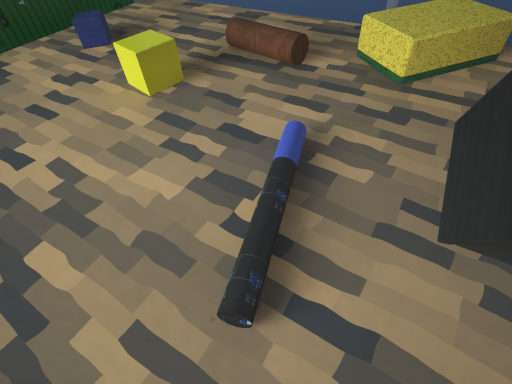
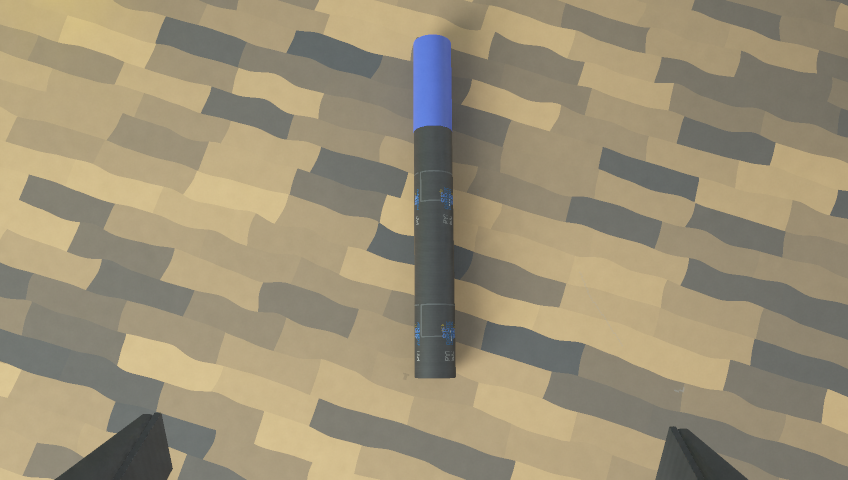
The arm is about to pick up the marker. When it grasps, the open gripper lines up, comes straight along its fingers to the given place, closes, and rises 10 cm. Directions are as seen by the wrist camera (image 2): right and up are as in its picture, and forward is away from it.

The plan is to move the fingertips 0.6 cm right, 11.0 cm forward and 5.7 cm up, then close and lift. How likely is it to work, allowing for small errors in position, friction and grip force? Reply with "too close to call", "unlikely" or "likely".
likely
